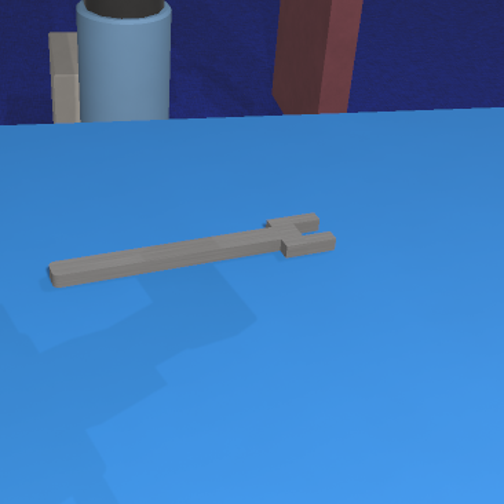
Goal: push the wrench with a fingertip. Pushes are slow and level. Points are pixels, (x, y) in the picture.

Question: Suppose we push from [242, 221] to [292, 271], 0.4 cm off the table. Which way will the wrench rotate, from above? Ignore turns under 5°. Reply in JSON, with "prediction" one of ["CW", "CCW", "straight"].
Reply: {"prediction": "CW"}
